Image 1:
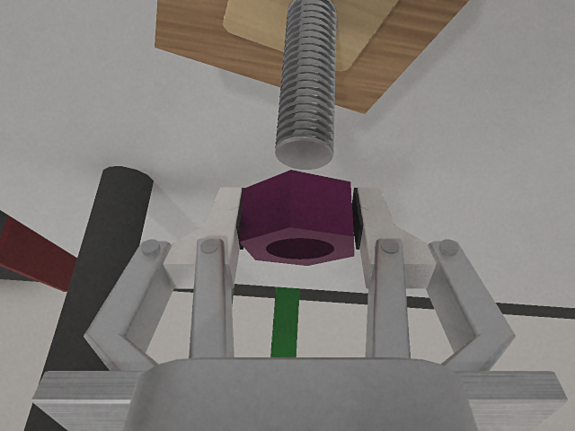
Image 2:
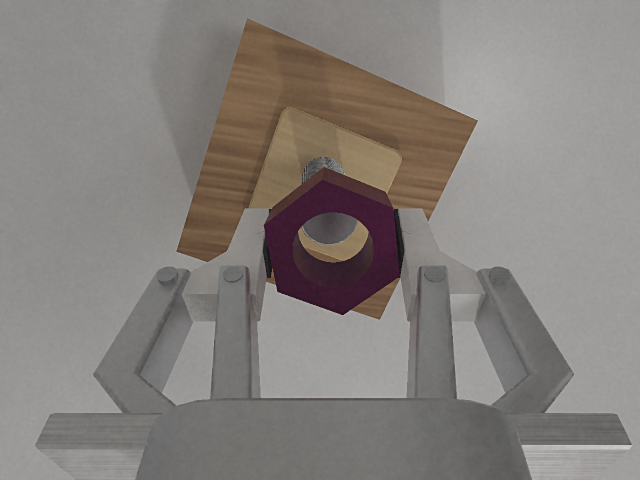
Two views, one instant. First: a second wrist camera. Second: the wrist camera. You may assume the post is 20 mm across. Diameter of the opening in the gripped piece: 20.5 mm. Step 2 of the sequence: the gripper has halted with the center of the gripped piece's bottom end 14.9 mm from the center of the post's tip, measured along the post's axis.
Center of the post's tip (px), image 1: [304, 156]
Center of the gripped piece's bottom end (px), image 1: [300, 198]
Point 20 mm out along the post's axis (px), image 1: [300, 211]
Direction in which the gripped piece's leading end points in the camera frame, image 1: [0.00, -0.92, 0.39]
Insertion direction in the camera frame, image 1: [0.05, -0.92, 0.38]
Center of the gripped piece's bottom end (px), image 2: [333, 229]
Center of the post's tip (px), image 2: [329, 217]
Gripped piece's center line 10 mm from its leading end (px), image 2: [333, 241]
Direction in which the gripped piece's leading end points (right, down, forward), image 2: [0.00, -0.34, 0.94]
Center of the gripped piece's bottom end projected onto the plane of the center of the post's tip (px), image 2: [330, 215]
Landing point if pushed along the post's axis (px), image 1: [302, 157]
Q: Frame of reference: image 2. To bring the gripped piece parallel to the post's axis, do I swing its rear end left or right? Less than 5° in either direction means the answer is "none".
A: none
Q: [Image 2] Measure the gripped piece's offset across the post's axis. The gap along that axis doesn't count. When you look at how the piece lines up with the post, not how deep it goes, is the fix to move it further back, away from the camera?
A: Yes
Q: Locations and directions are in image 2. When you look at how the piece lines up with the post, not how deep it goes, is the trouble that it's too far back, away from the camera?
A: No
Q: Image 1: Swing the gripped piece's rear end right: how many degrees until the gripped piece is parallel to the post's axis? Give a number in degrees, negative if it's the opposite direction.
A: -3
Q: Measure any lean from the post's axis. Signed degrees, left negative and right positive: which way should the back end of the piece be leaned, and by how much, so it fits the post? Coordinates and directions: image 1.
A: -3°
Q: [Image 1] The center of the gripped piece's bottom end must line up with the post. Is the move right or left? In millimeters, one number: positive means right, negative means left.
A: 0.5
